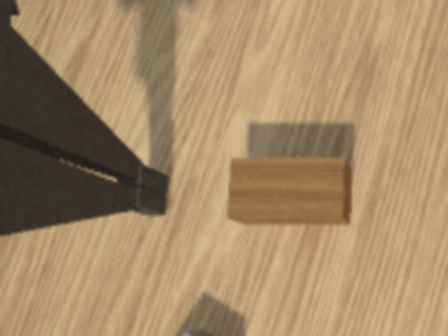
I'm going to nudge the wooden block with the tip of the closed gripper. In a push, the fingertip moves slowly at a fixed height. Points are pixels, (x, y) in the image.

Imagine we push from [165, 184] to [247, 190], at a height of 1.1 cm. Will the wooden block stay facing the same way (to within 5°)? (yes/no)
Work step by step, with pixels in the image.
In the image, it goes mostly right.
The center of mass is at [292, 192].
The push's line passes through the center of mass.
Pushing right, through the center of mass, slides it with almost no turn.
Answer: yes
